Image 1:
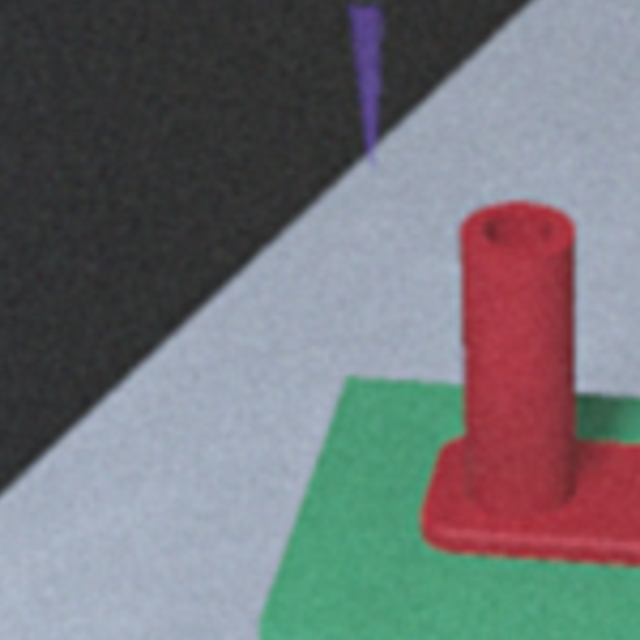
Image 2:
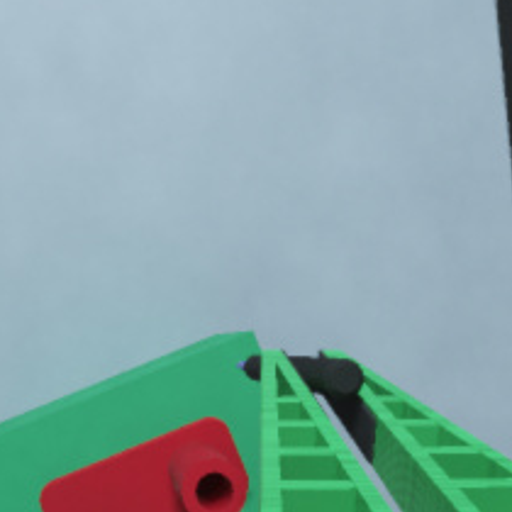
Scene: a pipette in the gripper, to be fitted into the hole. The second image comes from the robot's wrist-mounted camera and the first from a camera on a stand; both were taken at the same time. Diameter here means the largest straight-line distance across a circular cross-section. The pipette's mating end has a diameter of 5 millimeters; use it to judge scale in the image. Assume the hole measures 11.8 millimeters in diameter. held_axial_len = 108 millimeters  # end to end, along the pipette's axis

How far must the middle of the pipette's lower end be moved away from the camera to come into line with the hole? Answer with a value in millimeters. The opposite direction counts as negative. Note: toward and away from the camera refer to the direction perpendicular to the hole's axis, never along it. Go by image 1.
+31.8
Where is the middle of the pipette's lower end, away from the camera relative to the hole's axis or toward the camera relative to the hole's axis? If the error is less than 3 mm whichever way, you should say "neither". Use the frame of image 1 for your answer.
toward
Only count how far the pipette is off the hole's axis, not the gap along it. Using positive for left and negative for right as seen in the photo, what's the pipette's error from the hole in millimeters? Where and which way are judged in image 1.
+23.4 mm
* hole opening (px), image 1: (517, 230)
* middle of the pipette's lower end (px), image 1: (372, 166)
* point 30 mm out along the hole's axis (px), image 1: (515, 76)
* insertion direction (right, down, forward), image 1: [-0.05, 0.85, 0.53]
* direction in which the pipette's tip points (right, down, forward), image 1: [-0.05, 0.85, 0.53]
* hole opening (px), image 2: (214, 491)
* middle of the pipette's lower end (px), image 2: (237, 365)
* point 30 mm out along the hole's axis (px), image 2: (228, 508)
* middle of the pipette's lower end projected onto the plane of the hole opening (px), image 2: (222, 363)
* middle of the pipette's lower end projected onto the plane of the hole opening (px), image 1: (379, 333)
